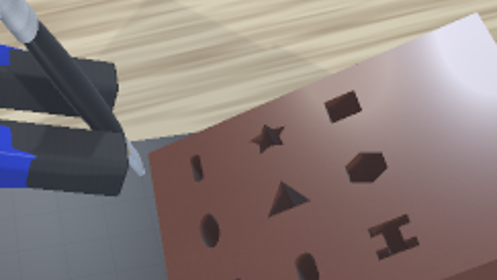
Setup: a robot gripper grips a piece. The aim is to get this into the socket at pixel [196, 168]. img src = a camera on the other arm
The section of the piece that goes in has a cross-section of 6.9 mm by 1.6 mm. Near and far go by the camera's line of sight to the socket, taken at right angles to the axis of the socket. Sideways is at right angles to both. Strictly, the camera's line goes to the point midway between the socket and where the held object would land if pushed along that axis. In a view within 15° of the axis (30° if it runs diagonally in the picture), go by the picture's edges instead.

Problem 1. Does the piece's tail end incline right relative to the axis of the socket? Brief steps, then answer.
Tip at (138, 164)
30 mm back along its center line: (57, 64)
If it were straight, that would be at (63, 60)
The difference has a component of 7.6 px left
At about 5.66 px/mm, that's 7.6 / 5.66 = 1.3 mm
Its tail end leans asin(1.3 / 30) = 2° that way, so its tip points right
=> No

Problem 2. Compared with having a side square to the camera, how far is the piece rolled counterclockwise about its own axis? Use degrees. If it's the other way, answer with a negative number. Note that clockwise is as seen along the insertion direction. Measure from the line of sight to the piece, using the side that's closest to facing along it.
-13

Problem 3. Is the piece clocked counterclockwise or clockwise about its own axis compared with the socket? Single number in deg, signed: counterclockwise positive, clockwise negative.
8

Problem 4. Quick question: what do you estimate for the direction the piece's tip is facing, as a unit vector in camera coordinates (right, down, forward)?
[0.45, 0.57, 0.69]

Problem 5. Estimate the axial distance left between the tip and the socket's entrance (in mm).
7.8

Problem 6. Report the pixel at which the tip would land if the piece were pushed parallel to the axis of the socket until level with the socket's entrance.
(155, 188)
